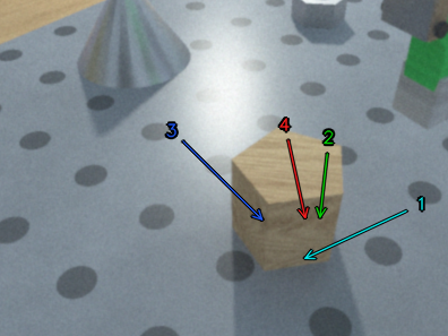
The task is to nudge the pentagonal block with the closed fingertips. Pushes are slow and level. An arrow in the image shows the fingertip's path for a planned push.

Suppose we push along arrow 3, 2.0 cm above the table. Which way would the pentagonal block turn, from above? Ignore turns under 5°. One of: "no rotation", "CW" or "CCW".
CCW
